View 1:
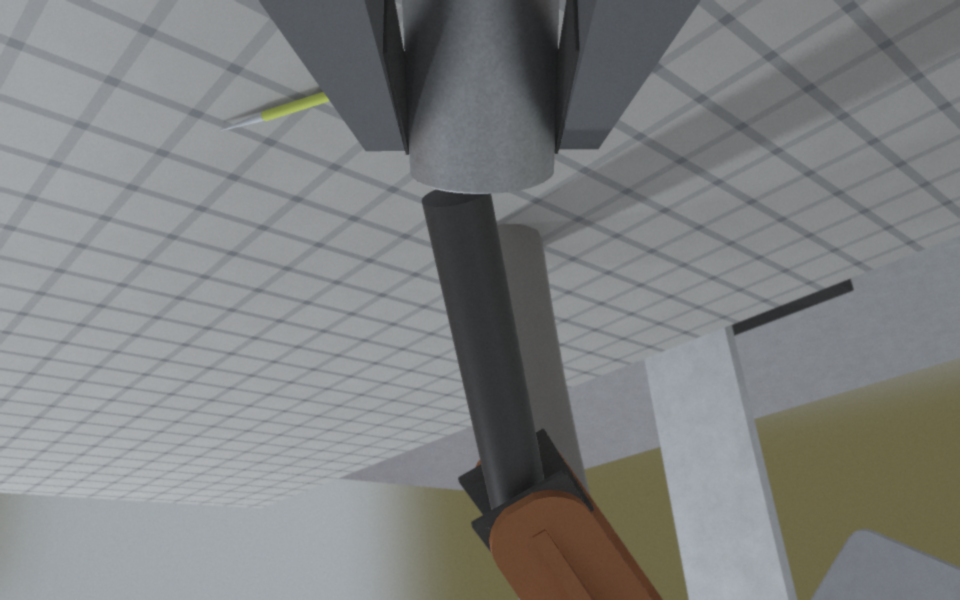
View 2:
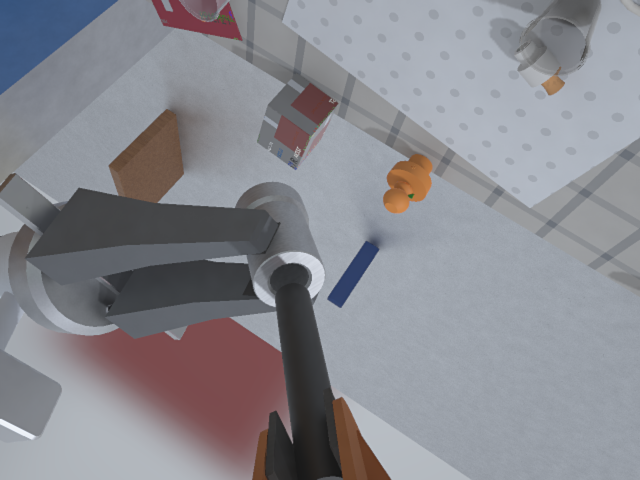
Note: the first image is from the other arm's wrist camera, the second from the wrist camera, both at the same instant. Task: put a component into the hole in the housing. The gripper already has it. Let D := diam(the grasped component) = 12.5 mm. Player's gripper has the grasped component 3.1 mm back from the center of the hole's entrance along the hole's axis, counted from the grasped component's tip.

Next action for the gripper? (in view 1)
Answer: Swing the component's tail end 10.0° to the left, pivoting on its leading end. Move the component 5 mm to the right and 3 mm further from the camera. Then slide it straight in.
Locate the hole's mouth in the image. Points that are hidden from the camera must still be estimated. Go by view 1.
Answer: (482,172)
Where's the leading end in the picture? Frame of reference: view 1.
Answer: (455,193)
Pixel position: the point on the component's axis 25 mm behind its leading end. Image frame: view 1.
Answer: (481,316)
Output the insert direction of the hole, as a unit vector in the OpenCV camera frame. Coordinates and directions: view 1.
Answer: [-0.01, -0.90, -0.43]
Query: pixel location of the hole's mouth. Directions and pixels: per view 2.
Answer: (290,280)
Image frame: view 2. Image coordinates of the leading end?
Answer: (292,298)
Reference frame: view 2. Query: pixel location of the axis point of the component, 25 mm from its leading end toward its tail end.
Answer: (300,342)
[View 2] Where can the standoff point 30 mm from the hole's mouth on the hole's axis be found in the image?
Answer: (308,342)
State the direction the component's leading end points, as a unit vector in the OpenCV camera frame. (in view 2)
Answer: [-0.14, -0.46, 0.88]
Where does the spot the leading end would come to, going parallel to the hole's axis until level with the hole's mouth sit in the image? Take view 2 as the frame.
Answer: (290,292)
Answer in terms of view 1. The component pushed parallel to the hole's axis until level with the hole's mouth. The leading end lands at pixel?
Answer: (455,176)
